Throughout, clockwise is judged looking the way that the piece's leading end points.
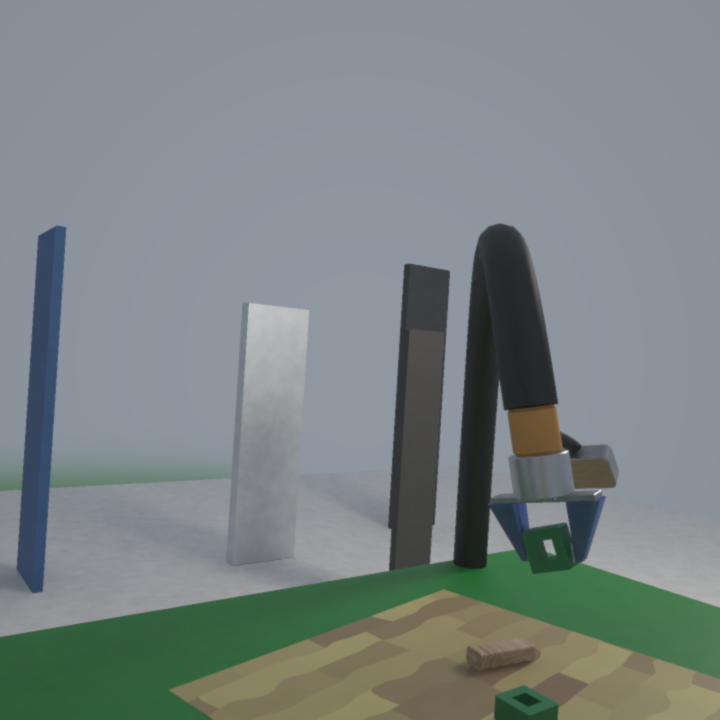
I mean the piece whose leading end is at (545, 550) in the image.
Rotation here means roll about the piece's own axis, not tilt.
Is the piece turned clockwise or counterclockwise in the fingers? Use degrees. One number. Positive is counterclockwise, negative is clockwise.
-9
